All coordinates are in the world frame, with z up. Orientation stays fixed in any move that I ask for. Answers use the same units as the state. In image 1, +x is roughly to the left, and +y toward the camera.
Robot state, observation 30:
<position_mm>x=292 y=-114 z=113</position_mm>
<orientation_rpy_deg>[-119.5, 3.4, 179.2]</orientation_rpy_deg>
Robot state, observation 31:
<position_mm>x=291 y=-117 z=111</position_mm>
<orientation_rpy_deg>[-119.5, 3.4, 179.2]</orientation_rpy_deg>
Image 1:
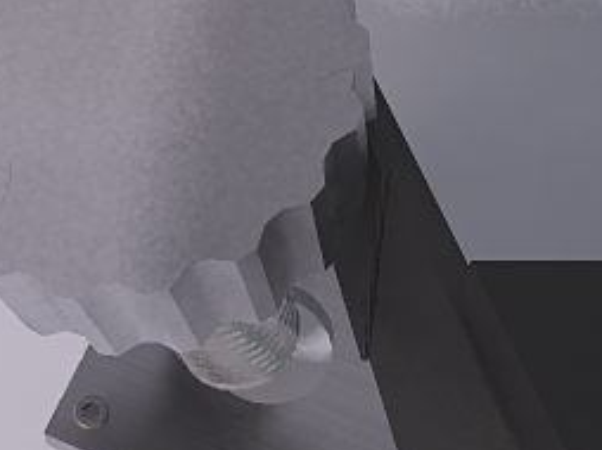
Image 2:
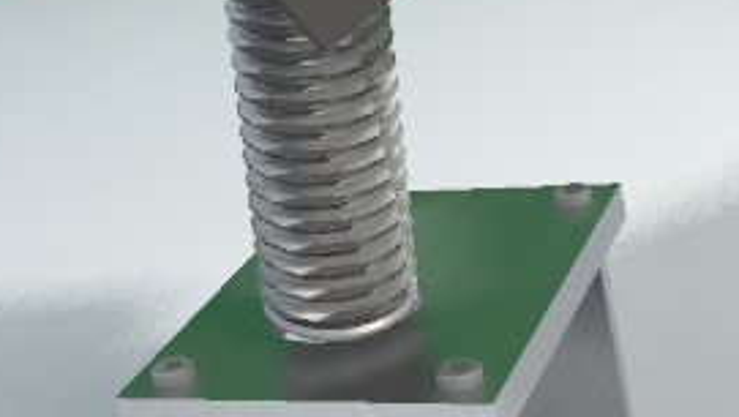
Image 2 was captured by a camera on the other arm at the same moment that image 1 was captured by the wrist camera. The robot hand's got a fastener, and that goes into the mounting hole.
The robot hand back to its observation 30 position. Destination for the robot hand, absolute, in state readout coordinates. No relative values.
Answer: x=292 y=-114 z=113
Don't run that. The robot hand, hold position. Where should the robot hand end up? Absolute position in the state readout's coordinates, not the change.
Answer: x=291 y=-117 z=111
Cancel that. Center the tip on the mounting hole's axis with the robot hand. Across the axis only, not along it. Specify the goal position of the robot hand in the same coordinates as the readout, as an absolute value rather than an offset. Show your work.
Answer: Now at x=291 y=-117 z=111
Move by x=-5 y=0 z=0
x: 291 - 5 = 286
y: -117 + 0 = -117
z: 111 + 0 = 111
Answer: x=286 y=-117 z=111
